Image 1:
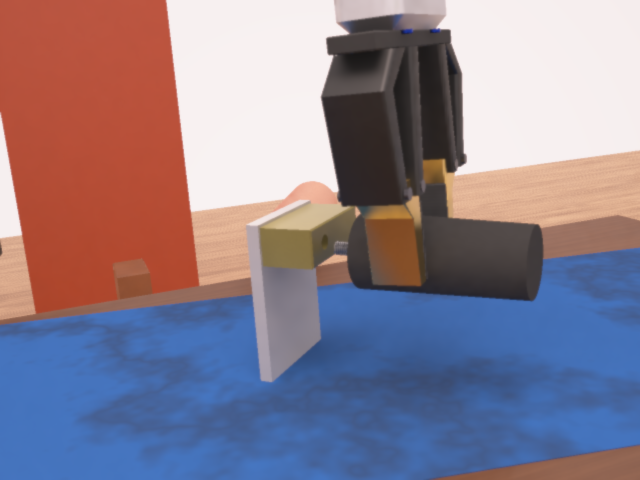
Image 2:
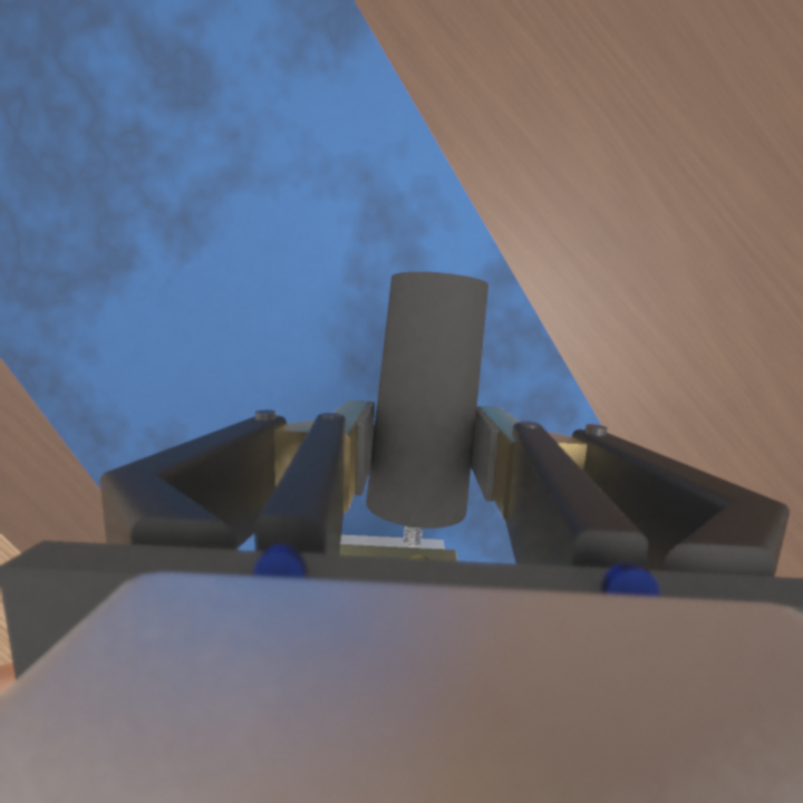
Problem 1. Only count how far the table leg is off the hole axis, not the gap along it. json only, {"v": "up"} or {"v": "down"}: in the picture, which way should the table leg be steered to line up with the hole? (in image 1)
{"v": "up"}
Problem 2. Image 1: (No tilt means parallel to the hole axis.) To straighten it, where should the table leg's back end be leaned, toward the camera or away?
It should be leaned away from the camera.
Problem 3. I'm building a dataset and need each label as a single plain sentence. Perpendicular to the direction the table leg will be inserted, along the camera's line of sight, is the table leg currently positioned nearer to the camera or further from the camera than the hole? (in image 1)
It is positioned further from the camera.
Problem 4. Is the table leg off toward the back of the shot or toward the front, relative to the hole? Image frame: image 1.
Toward the back
